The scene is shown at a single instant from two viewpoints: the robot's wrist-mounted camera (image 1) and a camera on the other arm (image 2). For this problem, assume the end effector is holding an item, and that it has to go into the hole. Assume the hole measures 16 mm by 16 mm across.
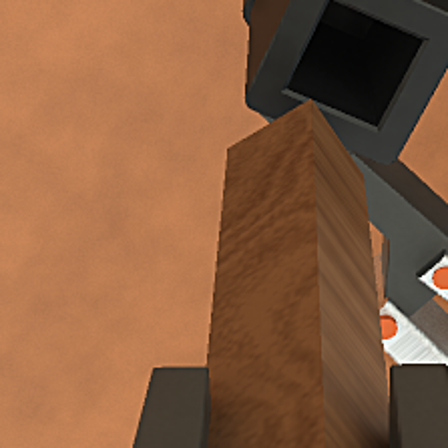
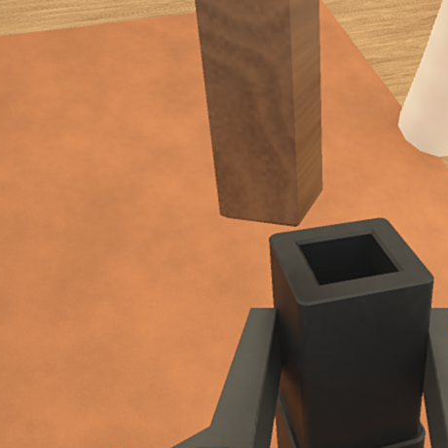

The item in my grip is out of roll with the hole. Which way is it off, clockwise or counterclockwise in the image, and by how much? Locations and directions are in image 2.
Clockwise, by 33°.
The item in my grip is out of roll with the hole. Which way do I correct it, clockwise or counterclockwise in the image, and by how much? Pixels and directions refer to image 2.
Counterclockwise, by 33°.
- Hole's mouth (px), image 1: (354, 66)
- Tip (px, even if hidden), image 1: (295, 159)
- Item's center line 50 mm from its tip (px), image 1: (297, 340)
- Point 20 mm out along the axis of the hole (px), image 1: (361, 117)
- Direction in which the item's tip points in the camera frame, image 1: [0.03, -0.50, 0.86]
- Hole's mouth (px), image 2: (347, 255)
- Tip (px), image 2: (273, 206)
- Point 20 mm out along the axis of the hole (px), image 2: (348, 161)
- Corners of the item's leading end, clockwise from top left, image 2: (254, 188), (316, 195), (295, 226), (227, 218)
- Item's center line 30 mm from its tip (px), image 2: (262, 42)
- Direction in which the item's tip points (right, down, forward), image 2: [-0.01, 0.85, 0.53]
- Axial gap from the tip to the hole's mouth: 11.1 mm
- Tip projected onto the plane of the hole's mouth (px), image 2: (276, 256)
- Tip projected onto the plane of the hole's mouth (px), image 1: (295, 129)
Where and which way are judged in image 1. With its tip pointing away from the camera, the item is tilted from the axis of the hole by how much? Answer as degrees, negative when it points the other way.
0
